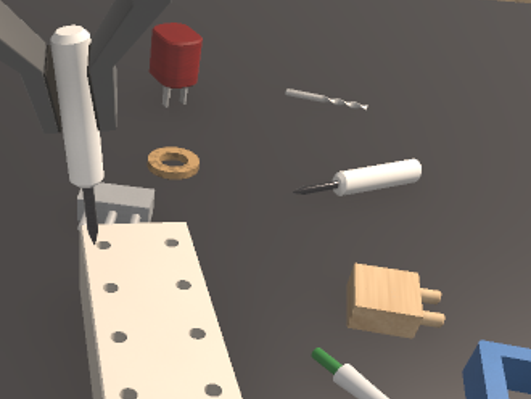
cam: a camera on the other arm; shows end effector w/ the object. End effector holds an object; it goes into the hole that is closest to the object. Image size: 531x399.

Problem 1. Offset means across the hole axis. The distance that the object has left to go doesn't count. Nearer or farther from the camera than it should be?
nearer
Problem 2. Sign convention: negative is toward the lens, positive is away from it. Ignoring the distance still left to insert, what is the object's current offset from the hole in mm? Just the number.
-6.7
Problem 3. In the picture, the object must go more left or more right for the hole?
More right
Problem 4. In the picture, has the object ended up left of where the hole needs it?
Yes
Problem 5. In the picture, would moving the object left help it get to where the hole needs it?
No
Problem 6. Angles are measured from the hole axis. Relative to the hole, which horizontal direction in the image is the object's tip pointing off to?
Right
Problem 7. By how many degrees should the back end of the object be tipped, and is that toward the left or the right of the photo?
7°, toward the right.
